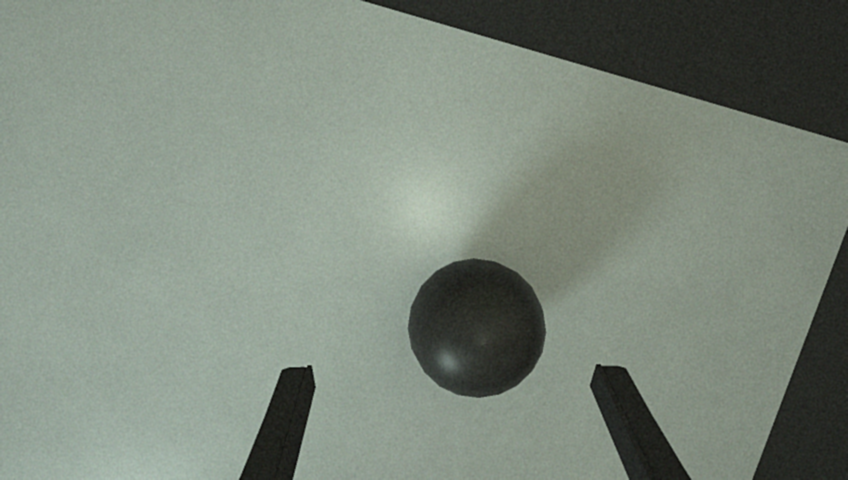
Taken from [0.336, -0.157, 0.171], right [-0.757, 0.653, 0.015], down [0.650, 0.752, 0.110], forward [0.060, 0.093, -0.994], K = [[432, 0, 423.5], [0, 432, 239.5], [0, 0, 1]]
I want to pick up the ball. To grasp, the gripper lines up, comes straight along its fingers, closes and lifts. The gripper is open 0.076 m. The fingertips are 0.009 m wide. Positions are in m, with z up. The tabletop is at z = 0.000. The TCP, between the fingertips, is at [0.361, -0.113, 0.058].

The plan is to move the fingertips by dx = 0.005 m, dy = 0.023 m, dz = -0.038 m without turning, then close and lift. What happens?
A finger catches its edge, and pushes it aside.

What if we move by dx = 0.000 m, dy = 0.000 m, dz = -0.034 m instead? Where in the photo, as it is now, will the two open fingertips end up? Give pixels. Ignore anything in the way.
[337, 335] and [553, 334]
